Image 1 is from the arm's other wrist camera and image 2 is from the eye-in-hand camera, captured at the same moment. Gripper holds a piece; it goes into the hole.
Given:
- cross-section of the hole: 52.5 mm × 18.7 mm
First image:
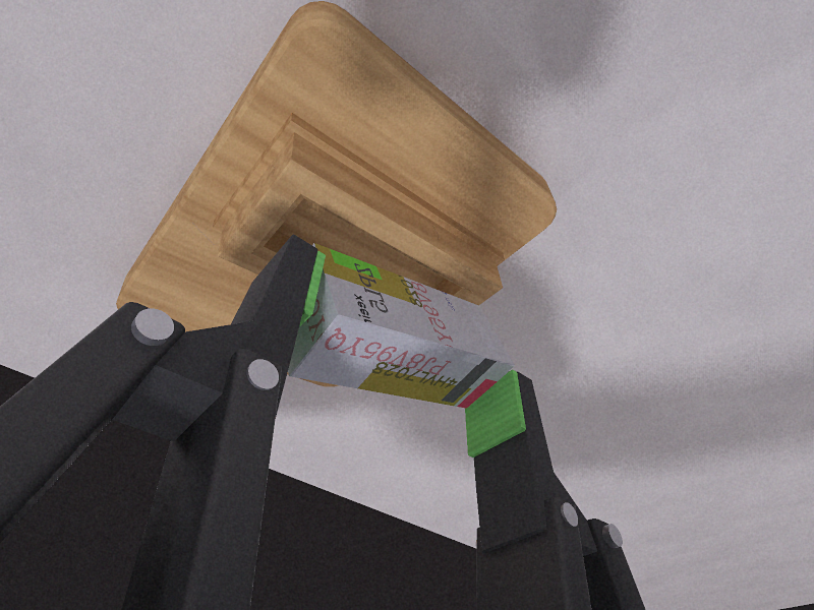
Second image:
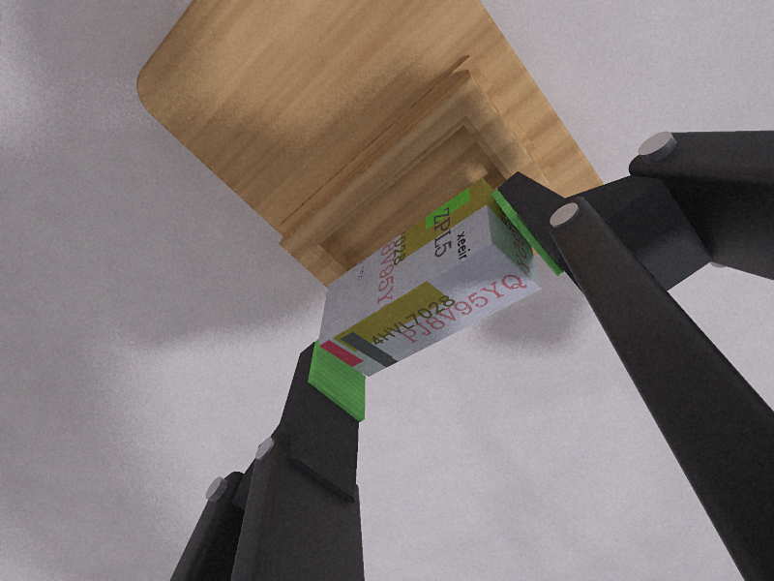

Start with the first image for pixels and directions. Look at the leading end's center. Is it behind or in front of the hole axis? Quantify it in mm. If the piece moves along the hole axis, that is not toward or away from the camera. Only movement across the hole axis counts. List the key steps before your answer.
The first image: leading end at [386, 303], hole at [369, 274]
The second image: leading end at [420, 256], hole at [407, 217]
Let g be the gap along the axis, d the offset away from the first image's camera, and s the offset to the right in the first image
s ≈ 3.6 mm
In the first image it looks 7.2 mm out along the axis: 0.72 g + 0.7 d - 0.01 s = 7.2
In the second image it looks 3.9 mm across the axis (right is positive): -1.0 d - 0.08 s = 3.9
Solving: g = 14.1 mm, d = -4.2 mm
Answer: In front, 4.2 mm
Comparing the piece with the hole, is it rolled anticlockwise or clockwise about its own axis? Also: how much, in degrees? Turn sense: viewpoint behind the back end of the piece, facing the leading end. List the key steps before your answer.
Across its leading end, its midline runs from [366, 327] to [407, 277]
Matched to the hole, that would run from [365, 327] to [408, 278]
So it's rolled about 2° anticlockwise
Answer: Anticlockwise, 2°
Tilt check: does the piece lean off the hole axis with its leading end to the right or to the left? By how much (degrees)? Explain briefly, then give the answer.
Leading end at [386, 303]
20 mm back along its center line: [413, 366]
If it were straight, that would be at [391, 373]
The difference has a component of 22.0 px to the right
At about 4.61 px/mm, that's 22.0 / 4.61 = 4.8 mm
Its back end leans asin(4.8 / 20) = 14° that way, so its leading end points to the left
Answer: Left, 14°
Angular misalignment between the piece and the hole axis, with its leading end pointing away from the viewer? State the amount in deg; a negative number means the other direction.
3
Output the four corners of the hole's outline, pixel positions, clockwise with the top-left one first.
[303, 203], [463, 293], [419, 326], [262, 252]
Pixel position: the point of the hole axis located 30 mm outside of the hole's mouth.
[375, 368]
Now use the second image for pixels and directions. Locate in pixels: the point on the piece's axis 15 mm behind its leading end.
[420, 300]
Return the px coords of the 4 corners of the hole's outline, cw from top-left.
[317, 248], [464, 127], [507, 183], [362, 289]
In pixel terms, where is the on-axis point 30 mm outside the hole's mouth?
[403, 274]
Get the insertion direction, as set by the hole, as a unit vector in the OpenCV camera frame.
[0.06, -0.55, 0.83]
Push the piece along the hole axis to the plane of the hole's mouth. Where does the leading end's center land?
[420, 231]
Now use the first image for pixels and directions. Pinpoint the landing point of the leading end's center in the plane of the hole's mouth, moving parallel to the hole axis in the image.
[382, 262]
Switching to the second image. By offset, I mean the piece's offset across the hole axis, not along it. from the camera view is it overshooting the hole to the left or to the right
to the right
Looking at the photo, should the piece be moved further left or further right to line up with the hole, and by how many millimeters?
Further left, 3.8 mm
